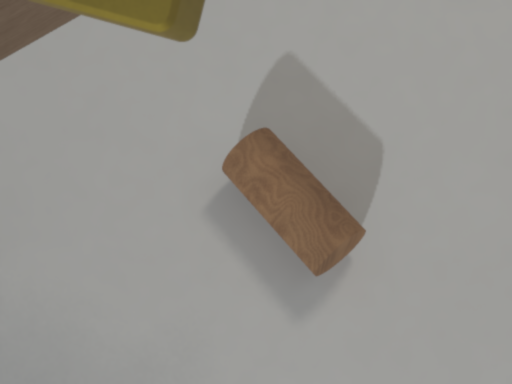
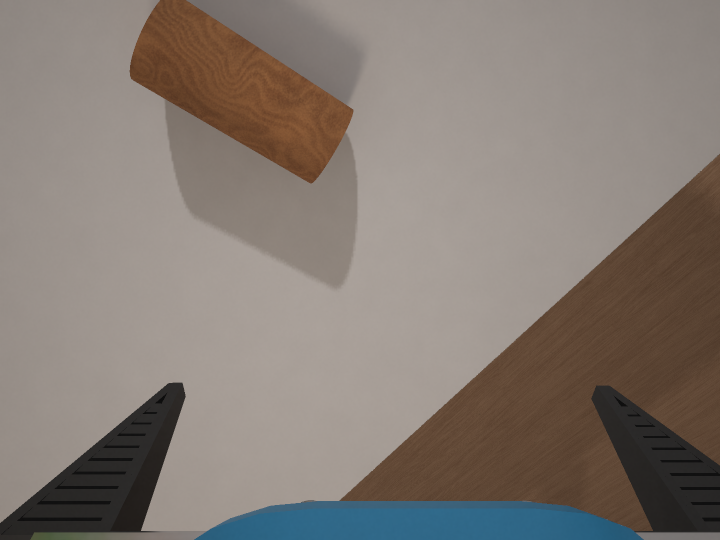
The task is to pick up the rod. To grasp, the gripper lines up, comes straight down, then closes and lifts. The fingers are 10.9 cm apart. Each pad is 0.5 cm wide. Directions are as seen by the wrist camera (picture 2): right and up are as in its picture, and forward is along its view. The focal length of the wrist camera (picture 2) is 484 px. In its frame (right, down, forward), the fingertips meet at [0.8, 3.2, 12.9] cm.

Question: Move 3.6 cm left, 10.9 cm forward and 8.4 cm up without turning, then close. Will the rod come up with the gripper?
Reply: No.

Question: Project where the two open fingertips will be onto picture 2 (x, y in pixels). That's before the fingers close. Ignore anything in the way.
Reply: [192, 162] and [414, 166]

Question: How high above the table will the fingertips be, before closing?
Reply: 1.8 cm
